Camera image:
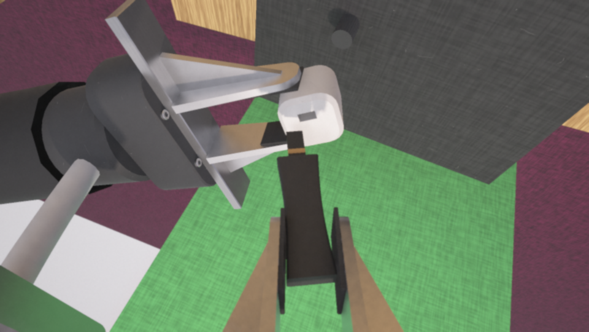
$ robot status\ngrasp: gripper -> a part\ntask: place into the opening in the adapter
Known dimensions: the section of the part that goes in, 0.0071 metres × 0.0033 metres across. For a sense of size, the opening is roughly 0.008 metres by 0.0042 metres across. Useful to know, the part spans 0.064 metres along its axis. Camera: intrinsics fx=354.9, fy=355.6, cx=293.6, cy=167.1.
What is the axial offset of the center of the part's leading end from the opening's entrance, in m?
0.009 m
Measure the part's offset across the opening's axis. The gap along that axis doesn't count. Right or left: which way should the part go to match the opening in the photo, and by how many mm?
Right, 5 mm
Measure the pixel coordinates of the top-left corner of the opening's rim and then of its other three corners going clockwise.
(297, 114), (314, 111), (317, 118), (300, 122)
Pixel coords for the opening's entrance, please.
(307, 116)
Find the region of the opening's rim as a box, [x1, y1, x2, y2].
[297, 111, 317, 122]
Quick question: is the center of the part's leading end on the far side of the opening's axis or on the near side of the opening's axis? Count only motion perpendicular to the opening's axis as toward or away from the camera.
far side
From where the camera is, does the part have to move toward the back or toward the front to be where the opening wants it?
front
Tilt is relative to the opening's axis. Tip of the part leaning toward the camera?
Yes
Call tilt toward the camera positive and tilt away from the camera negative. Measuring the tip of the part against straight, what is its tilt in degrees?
+7.9°
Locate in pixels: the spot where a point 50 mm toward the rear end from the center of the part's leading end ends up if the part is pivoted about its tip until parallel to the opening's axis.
(287, 230)
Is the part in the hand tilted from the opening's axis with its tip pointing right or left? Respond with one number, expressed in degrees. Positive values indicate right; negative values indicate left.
-8.0
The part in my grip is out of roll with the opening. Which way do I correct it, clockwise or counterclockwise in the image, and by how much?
Counterclockwise, by 16.6°.
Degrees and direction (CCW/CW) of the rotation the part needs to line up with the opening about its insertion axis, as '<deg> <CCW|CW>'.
16.6 CCW
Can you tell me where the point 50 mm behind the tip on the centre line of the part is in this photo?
(307, 239)
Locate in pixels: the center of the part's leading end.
(294, 133)
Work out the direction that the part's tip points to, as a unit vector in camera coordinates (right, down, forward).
[-0.09, -0.80, 0.59]
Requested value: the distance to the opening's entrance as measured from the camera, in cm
16.0 cm
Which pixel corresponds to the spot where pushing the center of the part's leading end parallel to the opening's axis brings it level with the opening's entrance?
(295, 120)
